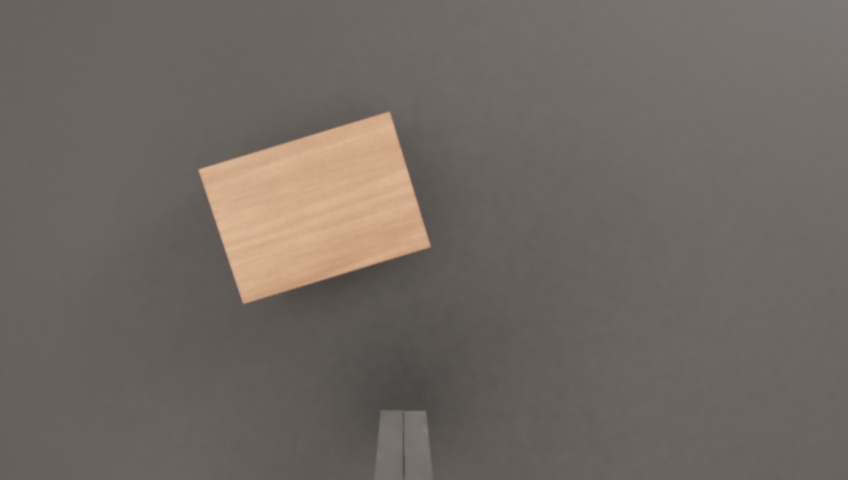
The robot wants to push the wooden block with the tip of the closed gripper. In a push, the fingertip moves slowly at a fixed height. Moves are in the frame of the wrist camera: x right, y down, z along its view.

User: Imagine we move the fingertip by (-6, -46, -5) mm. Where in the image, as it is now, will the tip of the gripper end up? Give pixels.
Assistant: (372, 231)

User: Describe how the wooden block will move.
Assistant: It slides, and turns counterclockwise by about 30° (seen from above).

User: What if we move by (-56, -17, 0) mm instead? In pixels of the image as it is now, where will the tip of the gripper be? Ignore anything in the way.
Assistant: (133, 371)
